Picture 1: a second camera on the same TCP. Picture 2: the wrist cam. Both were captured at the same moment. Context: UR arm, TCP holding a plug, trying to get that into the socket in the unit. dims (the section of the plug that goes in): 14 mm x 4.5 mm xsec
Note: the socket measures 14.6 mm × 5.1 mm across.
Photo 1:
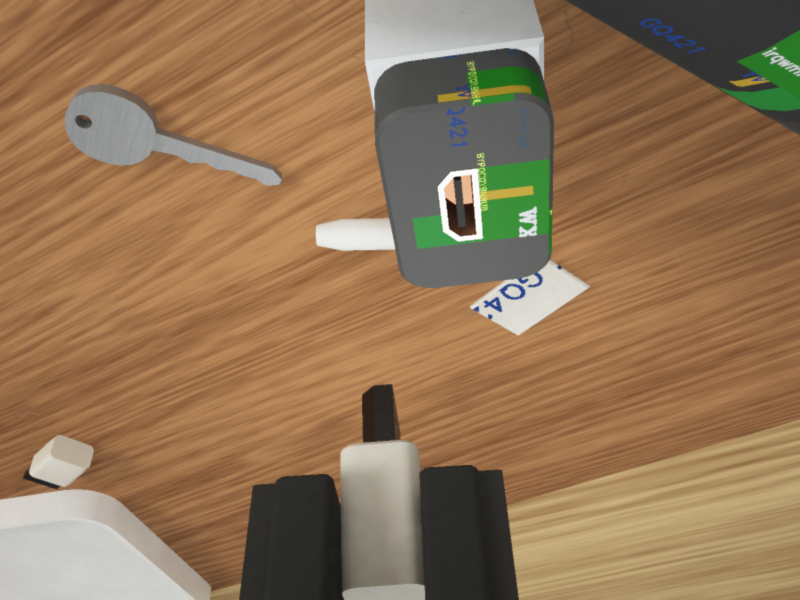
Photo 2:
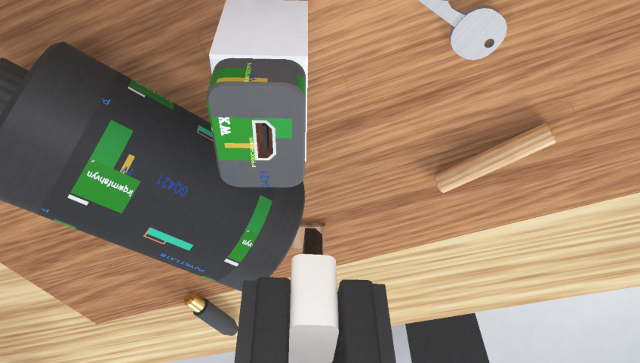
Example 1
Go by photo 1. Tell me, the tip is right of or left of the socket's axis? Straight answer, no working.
left
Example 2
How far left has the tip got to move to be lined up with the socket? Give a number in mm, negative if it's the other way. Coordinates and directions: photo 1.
-14.9
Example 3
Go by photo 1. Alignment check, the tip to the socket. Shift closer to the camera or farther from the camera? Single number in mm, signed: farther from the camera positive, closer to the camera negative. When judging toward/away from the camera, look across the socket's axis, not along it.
-0.5
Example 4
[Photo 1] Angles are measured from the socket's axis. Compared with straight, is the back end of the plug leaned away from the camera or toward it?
Away from the camera
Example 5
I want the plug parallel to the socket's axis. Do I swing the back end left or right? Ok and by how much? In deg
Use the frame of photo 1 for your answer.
1° left
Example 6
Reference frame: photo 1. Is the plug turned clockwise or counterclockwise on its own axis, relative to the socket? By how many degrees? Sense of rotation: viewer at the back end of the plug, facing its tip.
3° clockwise
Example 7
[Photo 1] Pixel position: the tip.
[381, 408]
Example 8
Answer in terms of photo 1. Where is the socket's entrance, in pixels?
[460, 207]
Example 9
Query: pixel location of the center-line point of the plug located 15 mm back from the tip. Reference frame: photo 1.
[384, 507]
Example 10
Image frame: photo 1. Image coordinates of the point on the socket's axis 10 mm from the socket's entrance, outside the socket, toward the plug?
[465, 246]
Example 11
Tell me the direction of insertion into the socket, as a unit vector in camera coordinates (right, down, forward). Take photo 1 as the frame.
[-0.03, -0.75, 0.67]
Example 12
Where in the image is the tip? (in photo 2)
[311, 246]
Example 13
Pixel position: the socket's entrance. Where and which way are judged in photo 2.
[264, 141]
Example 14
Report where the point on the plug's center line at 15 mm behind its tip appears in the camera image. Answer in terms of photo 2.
[312, 295]
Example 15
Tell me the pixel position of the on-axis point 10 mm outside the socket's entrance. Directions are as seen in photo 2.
[262, 162]
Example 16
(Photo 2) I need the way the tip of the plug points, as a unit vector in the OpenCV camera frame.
[-0.01, -0.64, 0.77]
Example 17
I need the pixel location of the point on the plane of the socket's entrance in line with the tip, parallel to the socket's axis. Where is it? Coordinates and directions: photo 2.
[310, 142]
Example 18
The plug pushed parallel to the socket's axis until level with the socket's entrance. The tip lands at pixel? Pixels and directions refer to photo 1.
[377, 215]
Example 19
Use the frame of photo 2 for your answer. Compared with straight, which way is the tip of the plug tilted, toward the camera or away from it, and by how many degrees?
Away from the camera, 5°
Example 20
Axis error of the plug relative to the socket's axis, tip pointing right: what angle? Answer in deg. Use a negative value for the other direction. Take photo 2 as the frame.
1
